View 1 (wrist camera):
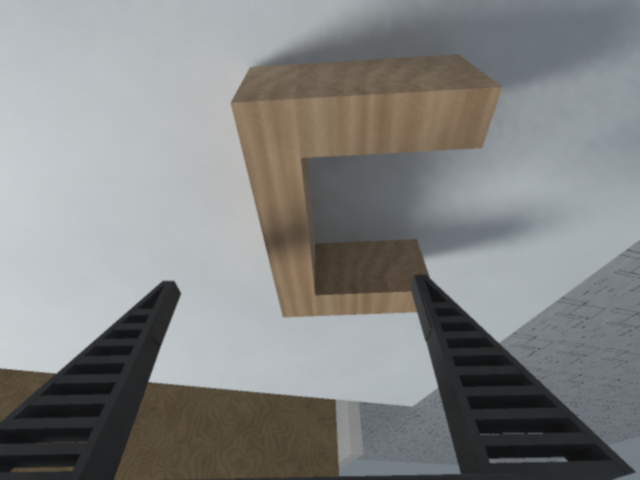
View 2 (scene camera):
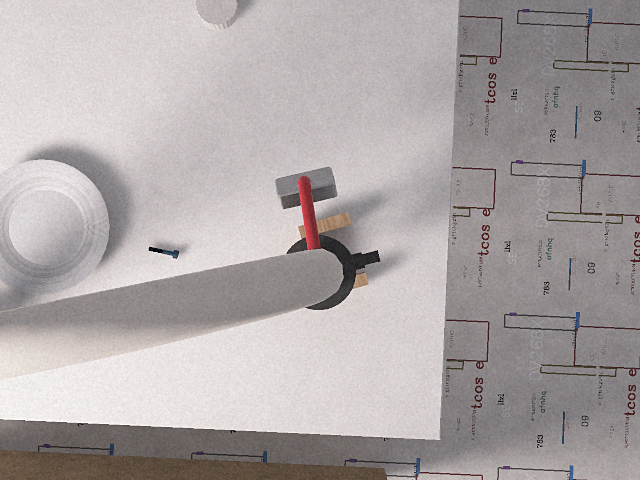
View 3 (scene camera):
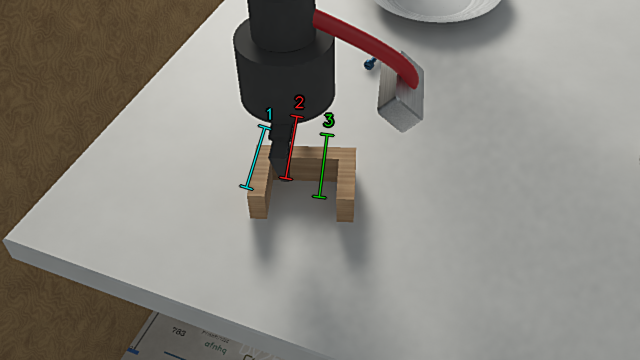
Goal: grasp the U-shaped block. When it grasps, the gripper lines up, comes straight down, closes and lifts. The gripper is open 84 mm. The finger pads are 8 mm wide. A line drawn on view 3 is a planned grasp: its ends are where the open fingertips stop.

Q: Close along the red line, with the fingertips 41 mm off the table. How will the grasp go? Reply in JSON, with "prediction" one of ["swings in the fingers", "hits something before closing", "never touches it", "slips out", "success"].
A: {"prediction": "never touches it"}
